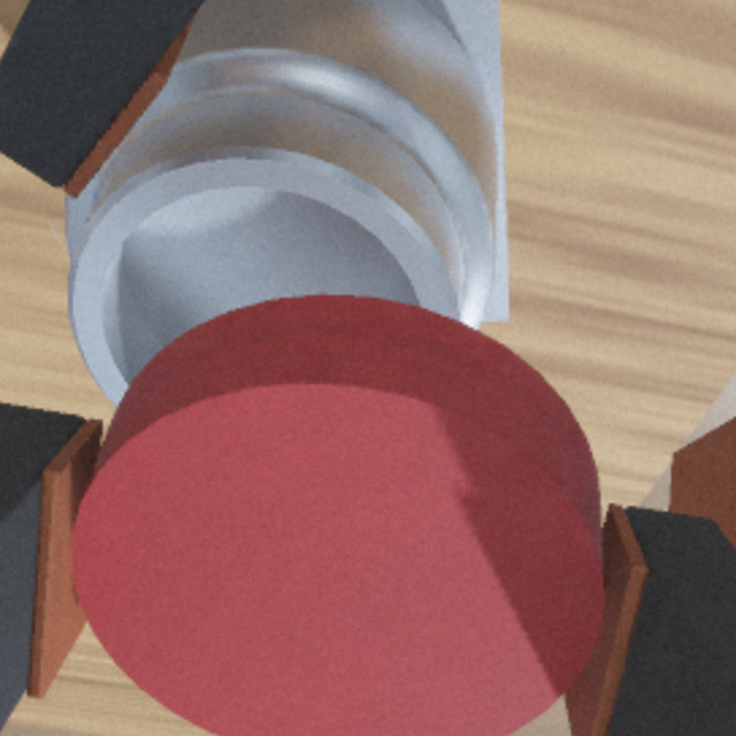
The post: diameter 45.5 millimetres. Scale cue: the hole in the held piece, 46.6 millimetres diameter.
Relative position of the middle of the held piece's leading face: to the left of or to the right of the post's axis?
Right
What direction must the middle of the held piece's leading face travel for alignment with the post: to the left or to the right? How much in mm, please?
Left, 12.5 mm
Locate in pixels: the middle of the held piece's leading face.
[351, 506]
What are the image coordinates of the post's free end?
[263, 335]
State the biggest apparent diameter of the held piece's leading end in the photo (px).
499 px
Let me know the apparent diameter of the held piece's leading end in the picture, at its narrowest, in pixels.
374 px
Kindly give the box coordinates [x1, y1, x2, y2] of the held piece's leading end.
[106, 293, 599, 671]
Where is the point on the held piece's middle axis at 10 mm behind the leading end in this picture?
[341, 574]
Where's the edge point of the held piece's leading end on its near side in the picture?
[397, 299]
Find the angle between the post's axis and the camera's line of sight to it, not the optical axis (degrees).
35.4°
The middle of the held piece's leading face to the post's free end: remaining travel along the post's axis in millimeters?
27.1 mm
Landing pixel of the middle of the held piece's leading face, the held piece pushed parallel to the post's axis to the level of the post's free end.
[371, 352]
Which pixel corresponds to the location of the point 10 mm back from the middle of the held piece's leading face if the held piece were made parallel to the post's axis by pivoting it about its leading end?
[343, 574]
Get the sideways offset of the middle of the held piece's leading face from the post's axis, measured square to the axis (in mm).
12.5 mm
